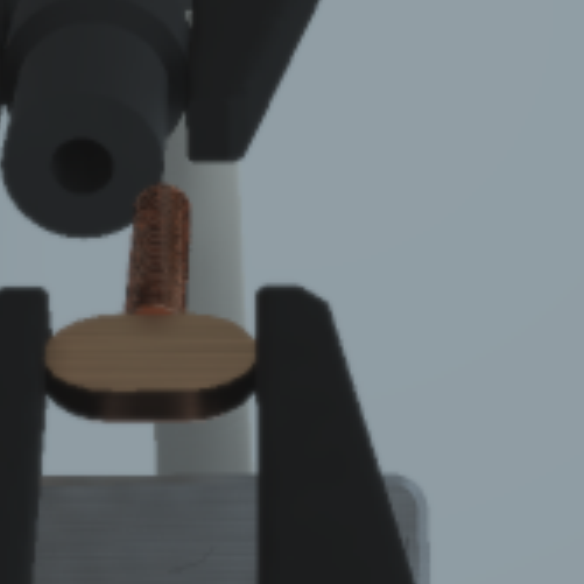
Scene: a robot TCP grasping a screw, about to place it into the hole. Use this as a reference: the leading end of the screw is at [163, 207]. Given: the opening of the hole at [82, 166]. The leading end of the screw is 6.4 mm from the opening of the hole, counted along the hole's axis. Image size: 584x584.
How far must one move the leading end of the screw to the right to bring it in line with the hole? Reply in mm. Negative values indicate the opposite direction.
-6.0

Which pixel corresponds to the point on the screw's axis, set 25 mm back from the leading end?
[148, 402]

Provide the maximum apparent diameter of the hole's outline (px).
63 px

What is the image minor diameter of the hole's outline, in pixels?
56 px

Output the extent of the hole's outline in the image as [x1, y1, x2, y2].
[51, 138, 113, 194]

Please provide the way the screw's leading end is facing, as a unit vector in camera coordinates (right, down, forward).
[-0.02, -0.38, 0.93]

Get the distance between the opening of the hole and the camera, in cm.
16.8 cm

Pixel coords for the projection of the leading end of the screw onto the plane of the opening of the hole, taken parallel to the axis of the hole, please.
[166, 167]
